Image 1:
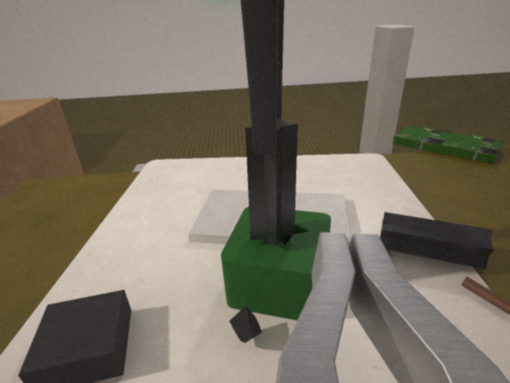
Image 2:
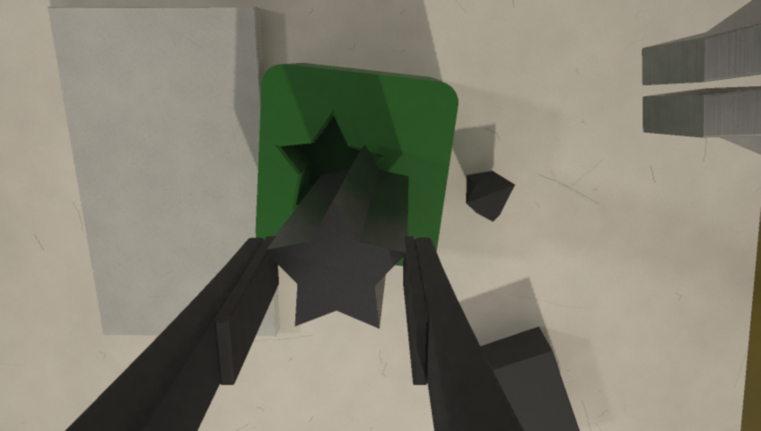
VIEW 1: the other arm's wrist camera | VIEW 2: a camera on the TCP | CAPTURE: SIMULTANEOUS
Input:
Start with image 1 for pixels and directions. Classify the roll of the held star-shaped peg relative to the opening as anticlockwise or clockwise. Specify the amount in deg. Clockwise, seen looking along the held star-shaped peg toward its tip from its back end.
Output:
6 degrees anticlockwise
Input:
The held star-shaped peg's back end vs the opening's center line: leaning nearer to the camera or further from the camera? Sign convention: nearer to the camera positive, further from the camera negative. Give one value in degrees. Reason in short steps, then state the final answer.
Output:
If it were straight, the held star-shaped peg would be seen about 53° from end-on
It's seen about 55° from end-on
Its back end leans 55 - 53 = 2° further from the camera, so its tip points nearer to the camera
=> -2
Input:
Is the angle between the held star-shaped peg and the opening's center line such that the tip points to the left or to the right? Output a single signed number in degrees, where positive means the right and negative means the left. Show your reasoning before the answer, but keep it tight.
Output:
Tip at [271, 232]
50 mm back along its center line: [270, 168]
If it were straight, that would be at [269, 169]
The difference has a component of 0.7 px to the right
At about 1.56 px/mm, that's 0.7 / 1.56 = 0.4 mm
Its back end leans asin(0.4 / 50) = 0° that way
=> 0
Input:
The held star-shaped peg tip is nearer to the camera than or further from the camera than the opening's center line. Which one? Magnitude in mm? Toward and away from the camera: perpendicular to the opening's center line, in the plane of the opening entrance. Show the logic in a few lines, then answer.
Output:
Image 1: tip at [271, 232], opening at [282, 227]
Image 2: tip at [365, 189], opening at [329, 168]
Let g be the gap along the axis, d the offset away from image 1's camera, and s the offset to the right in image 1
s ≈ -8.0 mm
In image 1 it looks -3.7 mm out along the axis: 0.81 g + 0.59 d + 0.01 s = -3.7
In image 2 it looks 15.1 mm across the axis (right is positive): -0.83 d - 0.55 s = 15.1
Solving: g = 4.9 mm, d = -12.9 mm
=> 12.9 mm nearer
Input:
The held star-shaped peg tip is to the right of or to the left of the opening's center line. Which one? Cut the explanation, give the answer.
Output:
left
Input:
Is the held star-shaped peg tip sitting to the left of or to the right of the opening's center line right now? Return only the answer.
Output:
left
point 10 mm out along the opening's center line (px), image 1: [282, 216]
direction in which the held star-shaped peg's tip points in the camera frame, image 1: [0.03, 0.88, 0.46]
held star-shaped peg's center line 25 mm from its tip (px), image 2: [358, 207]
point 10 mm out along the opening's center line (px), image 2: [326, 174]
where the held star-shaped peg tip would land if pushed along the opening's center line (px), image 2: [365, 186]
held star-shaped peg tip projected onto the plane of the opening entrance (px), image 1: [271, 238]
